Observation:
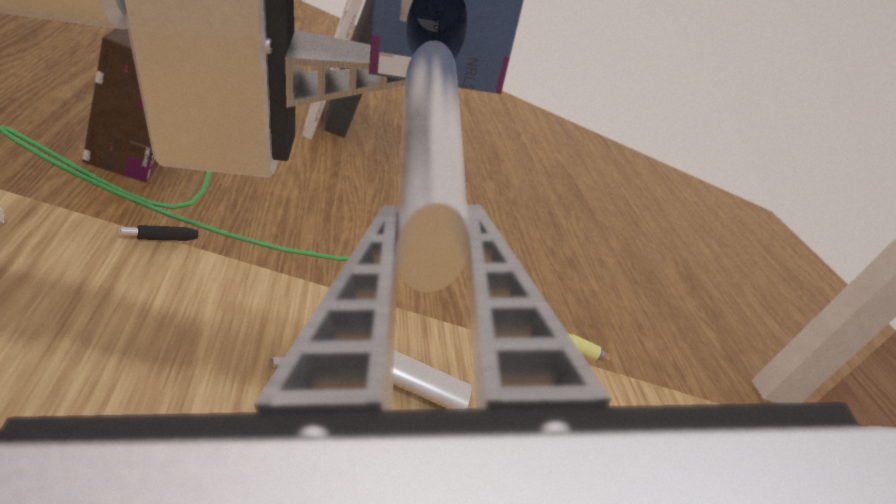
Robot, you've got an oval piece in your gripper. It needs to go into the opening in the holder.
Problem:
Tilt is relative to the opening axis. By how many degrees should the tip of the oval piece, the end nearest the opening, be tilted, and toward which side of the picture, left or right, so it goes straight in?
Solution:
2° to the right
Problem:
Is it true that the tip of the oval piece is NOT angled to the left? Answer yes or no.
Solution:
no
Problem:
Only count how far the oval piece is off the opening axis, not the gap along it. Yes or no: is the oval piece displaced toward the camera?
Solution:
No
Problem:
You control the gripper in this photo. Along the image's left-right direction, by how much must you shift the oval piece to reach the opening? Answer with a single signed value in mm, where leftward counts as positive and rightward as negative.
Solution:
-1 mm
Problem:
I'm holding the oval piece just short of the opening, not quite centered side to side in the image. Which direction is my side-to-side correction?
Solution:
Rightward.
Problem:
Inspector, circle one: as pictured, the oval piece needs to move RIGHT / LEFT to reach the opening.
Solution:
Right
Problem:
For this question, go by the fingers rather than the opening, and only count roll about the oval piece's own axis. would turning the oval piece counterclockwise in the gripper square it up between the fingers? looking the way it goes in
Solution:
yes
